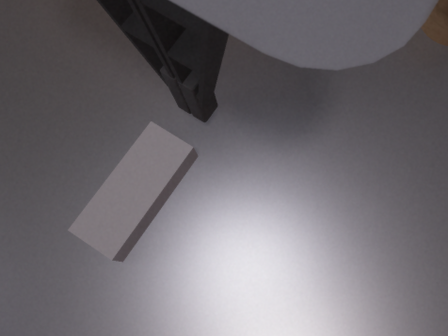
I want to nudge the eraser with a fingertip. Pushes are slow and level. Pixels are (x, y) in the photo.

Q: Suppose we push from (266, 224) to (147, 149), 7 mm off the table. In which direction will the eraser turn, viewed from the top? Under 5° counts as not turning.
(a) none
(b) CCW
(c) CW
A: b
